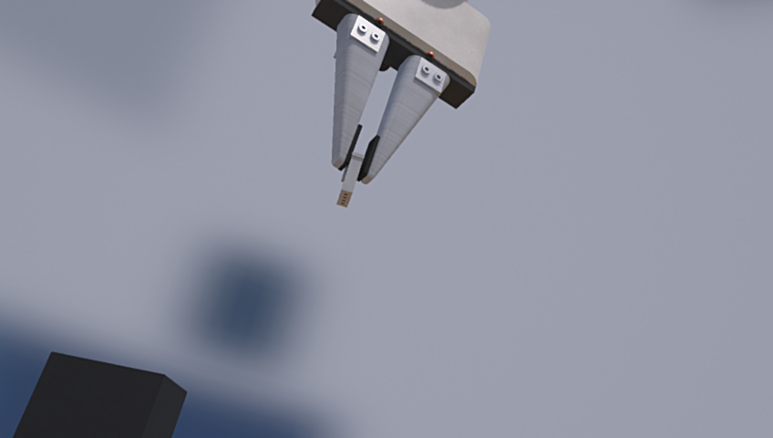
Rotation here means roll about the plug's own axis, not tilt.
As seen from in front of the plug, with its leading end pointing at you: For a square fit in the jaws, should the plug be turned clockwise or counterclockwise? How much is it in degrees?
clockwise, 17°

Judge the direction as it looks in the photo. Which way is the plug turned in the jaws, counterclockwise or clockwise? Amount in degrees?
counterclockwise, 17°

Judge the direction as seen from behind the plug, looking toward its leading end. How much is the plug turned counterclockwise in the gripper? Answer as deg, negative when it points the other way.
-17

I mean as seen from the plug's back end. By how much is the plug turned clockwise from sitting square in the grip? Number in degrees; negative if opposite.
17
